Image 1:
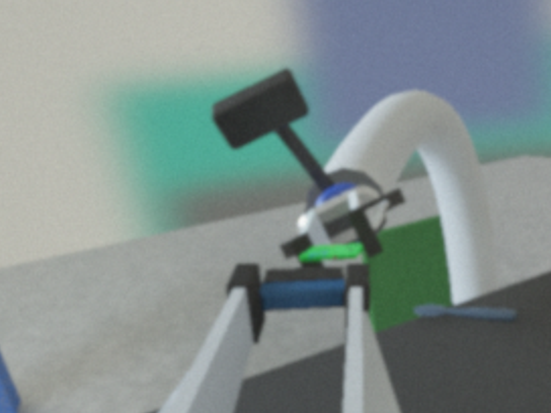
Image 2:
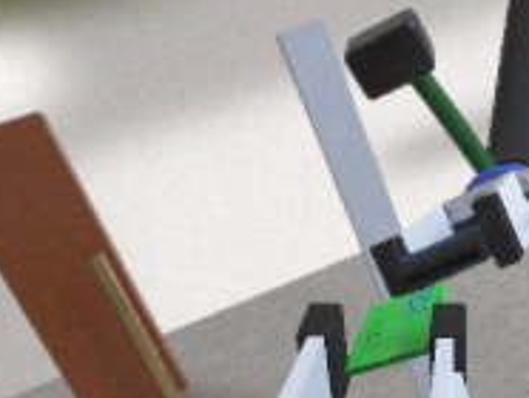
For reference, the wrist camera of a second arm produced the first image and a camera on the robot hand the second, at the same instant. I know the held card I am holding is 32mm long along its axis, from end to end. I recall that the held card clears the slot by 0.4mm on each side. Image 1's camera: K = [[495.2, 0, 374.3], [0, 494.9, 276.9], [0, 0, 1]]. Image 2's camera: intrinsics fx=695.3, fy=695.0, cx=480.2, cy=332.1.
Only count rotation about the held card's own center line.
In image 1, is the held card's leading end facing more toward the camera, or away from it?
toward

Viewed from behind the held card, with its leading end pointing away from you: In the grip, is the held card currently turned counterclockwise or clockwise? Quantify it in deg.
counterclockwise, 23°
